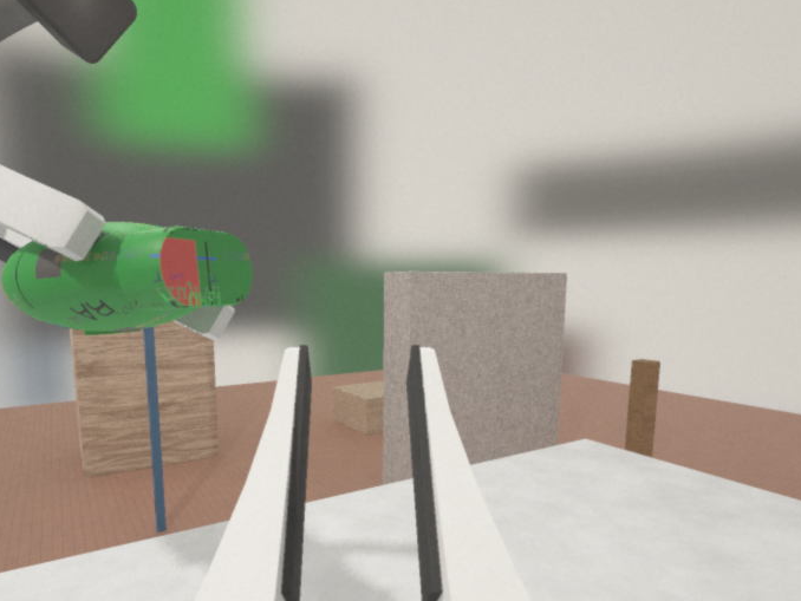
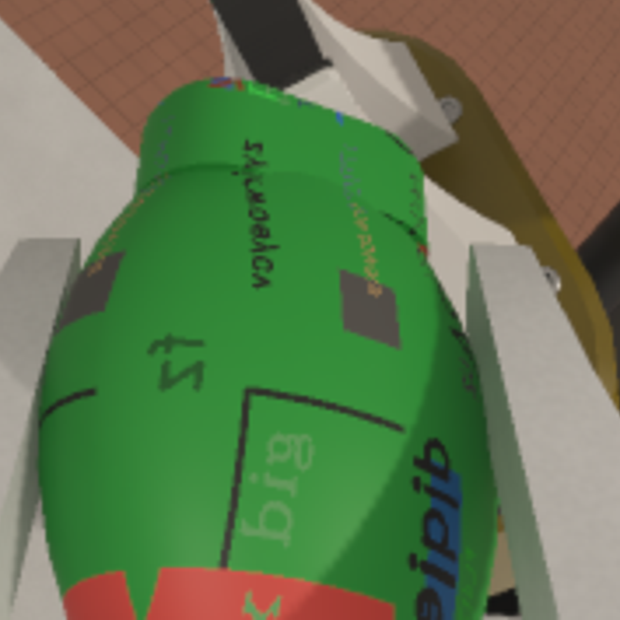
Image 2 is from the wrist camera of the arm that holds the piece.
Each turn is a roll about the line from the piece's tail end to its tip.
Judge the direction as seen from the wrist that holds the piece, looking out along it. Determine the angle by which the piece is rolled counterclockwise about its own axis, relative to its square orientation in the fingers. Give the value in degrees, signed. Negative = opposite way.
-27

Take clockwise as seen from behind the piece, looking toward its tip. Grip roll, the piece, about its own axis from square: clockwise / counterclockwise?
clockwise
